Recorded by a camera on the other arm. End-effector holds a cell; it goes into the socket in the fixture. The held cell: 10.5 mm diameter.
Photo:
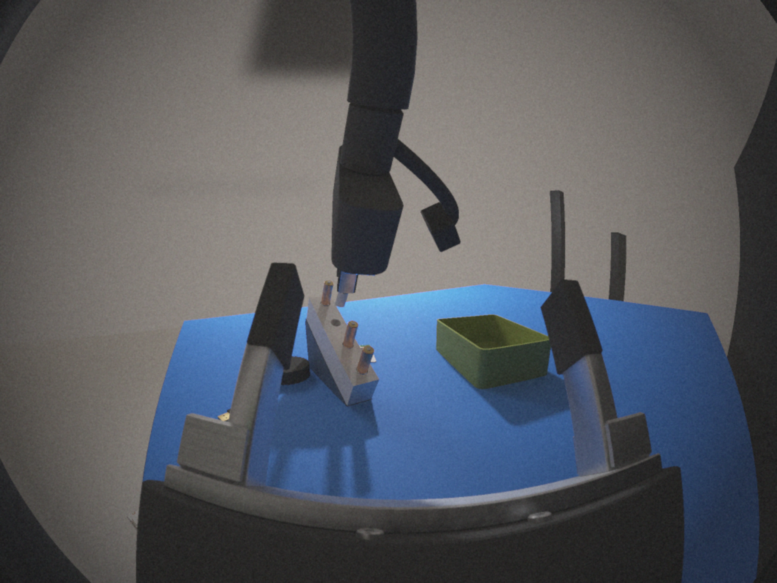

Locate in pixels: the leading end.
x=339, y=305
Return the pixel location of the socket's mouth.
x=335, y=322
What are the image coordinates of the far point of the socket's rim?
x=336, y=319
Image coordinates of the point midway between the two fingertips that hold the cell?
x=345, y=282
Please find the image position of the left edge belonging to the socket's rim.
x=330, y=321
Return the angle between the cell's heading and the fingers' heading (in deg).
19 degrees
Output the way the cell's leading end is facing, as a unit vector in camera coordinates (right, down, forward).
[-0.31, 0.88, 0.37]
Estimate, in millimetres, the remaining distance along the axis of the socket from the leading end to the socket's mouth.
25.8 mm
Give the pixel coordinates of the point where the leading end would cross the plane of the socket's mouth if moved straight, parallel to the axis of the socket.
x=335, y=323
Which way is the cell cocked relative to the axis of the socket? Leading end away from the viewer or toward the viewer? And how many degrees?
Hard to tell from this view: somewhere between 15 degrees toward and 15 degrees away. I'd look again from closer, or from another side.
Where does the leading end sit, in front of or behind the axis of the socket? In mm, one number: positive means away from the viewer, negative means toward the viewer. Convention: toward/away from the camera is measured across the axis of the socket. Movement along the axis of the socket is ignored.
-1.2
